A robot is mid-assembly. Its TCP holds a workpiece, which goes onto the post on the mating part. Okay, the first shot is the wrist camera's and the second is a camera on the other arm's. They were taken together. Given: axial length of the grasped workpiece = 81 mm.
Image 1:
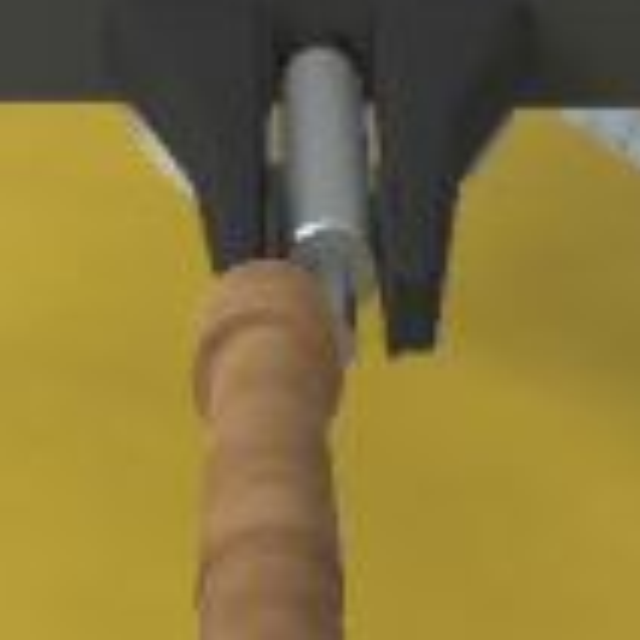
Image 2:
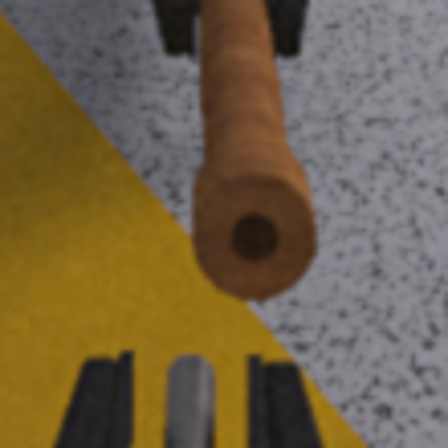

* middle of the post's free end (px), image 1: (334, 345)
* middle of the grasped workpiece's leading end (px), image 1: (266, 329)
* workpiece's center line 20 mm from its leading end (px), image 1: (268, 449)
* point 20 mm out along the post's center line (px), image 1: (339, 448)
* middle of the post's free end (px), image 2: (190, 378)
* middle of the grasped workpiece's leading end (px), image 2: (254, 237)
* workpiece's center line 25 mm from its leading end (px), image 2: (244, 133)
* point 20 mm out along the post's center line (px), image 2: (192, 260)
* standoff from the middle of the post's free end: 12.3 mm
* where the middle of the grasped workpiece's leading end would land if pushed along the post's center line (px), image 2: (259, 308)
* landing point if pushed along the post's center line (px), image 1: (267, 273)

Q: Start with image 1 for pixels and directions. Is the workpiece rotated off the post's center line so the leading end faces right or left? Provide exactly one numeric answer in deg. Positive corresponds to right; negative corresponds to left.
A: -1

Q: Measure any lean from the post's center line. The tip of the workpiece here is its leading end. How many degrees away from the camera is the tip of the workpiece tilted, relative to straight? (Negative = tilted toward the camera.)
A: -3°

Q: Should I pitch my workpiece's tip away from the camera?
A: Yes.

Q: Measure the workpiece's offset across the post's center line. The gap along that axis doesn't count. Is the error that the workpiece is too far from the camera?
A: No

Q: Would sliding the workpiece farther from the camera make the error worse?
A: No

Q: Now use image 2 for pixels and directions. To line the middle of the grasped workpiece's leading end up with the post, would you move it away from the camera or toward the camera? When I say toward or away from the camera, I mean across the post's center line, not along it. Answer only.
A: away

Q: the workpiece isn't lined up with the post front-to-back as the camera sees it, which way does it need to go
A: back, away from the camera
